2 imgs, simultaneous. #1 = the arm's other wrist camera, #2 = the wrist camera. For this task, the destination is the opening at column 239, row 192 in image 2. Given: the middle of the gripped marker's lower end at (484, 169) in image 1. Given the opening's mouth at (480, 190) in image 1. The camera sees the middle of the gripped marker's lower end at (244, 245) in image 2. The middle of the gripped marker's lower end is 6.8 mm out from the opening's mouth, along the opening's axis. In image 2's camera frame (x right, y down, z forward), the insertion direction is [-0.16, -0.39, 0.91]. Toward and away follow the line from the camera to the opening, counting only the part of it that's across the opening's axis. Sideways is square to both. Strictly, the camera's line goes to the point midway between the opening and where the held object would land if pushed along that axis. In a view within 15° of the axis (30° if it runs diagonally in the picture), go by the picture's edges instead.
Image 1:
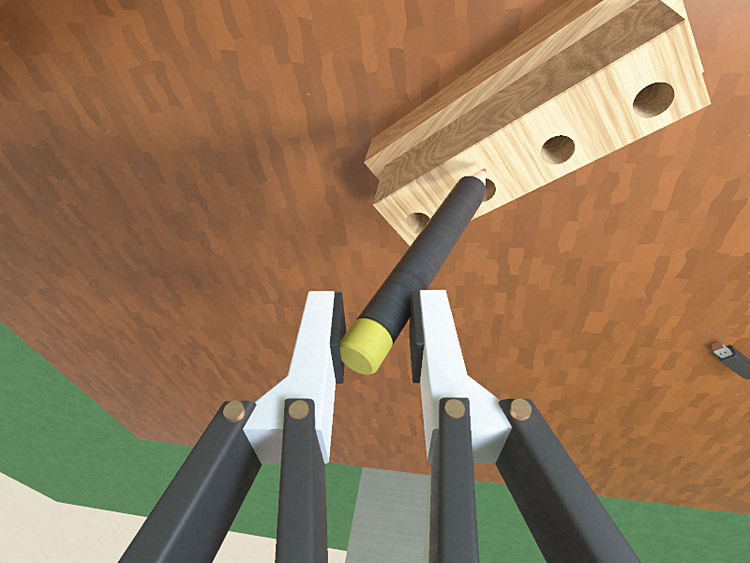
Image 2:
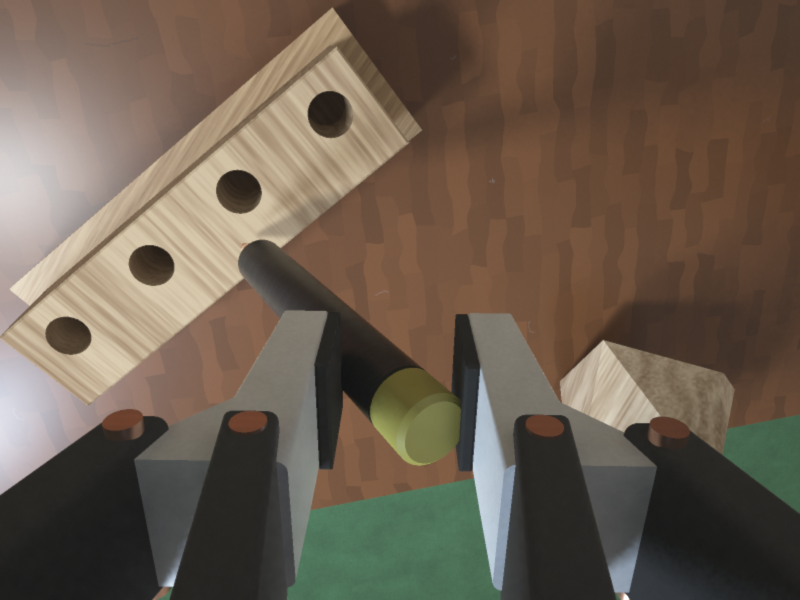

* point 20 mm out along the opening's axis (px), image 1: (481, 215)
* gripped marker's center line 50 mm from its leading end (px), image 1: (441, 233)
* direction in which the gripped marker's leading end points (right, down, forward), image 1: [0.48, -0.63, 0.61]
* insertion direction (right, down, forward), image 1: [0.17, -0.70, 0.70]
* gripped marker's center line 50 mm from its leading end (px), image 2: (299, 299)
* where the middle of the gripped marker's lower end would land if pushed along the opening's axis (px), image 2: (245, 238)
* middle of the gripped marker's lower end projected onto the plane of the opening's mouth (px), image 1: (484, 161)

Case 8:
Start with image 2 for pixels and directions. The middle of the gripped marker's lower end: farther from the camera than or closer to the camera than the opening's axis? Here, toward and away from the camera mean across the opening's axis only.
farther

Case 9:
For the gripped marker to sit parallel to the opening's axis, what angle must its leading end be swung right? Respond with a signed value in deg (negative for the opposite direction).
18

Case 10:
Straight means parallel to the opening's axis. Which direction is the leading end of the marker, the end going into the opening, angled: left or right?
left

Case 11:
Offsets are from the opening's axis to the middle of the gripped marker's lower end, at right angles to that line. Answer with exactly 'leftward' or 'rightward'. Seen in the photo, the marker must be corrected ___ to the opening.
leftward

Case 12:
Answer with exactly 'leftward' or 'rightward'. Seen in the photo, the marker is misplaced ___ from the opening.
rightward

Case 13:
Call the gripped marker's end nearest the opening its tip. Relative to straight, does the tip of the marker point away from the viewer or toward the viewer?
away

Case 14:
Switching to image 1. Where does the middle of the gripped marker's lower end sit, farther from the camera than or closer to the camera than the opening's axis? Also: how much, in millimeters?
closer, 15 mm

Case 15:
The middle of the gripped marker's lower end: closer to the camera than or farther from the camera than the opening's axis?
closer
